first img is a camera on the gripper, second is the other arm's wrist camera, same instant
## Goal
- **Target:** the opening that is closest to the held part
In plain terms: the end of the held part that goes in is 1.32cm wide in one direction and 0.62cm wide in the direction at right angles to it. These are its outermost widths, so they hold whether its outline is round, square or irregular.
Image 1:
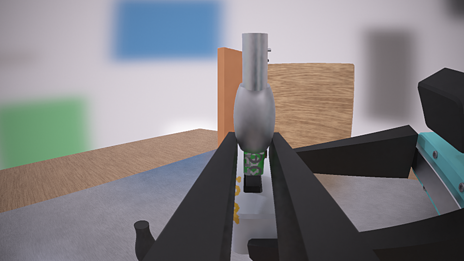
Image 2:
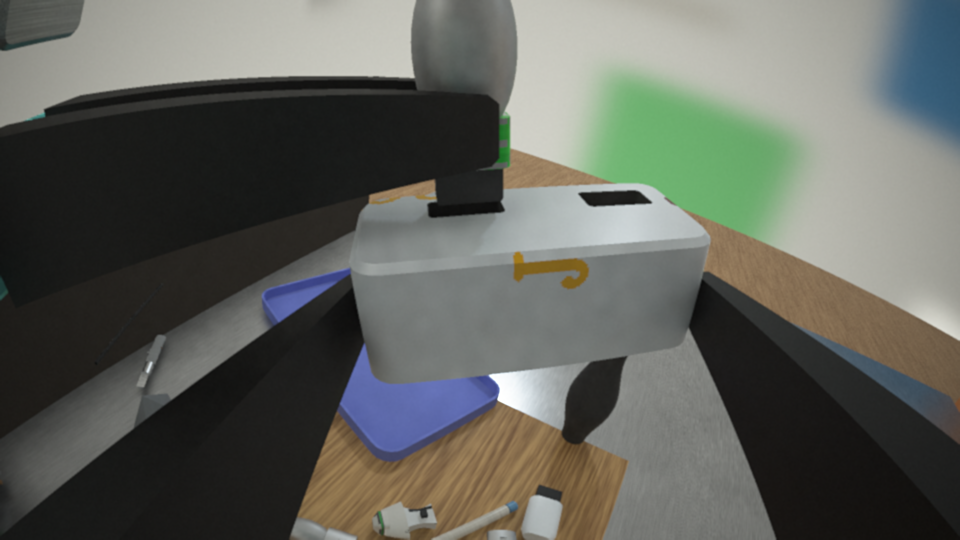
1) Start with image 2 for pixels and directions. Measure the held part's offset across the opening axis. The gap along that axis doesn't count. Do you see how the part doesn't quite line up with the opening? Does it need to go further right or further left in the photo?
It needs to go further left.

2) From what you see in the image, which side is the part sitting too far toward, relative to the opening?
The right
